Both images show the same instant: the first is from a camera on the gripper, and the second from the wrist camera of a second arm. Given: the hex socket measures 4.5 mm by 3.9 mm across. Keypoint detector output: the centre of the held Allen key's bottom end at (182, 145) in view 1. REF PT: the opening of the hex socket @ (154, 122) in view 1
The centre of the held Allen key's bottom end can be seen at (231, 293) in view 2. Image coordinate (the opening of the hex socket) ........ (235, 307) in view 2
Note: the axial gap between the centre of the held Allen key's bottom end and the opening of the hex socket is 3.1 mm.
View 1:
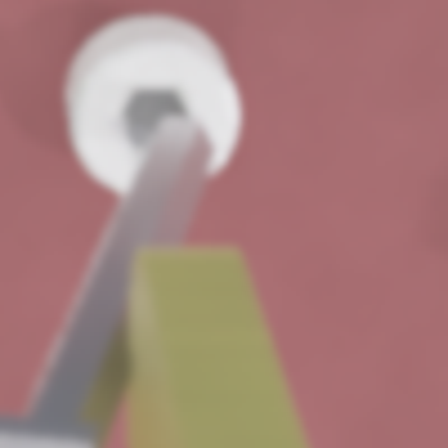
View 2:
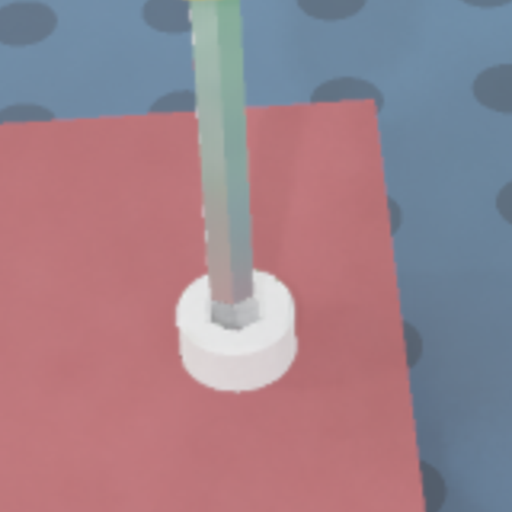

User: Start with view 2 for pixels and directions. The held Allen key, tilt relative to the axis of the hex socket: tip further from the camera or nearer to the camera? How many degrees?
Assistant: 13° nearer
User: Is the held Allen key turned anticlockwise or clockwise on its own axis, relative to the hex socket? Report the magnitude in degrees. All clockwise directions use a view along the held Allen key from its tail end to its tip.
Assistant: 3° anticlockwise
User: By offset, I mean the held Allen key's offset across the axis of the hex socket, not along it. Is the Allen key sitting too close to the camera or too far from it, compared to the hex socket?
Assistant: Too close
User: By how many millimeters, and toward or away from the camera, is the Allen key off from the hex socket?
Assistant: 1 mm toward the camera.
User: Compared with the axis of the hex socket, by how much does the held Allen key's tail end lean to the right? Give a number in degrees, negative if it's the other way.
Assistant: 1
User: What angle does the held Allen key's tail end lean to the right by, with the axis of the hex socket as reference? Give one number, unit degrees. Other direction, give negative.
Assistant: 1
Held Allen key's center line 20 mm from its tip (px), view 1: (127, 277)
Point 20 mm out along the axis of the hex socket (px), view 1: (187, 260)
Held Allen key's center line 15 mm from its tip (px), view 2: (221, 124)
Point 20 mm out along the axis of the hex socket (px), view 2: (221, 119)
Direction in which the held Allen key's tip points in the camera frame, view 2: [0.05, 0.78, 0.62]
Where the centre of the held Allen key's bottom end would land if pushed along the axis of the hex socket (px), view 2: (233, 319)
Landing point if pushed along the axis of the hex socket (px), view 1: (177, 126)
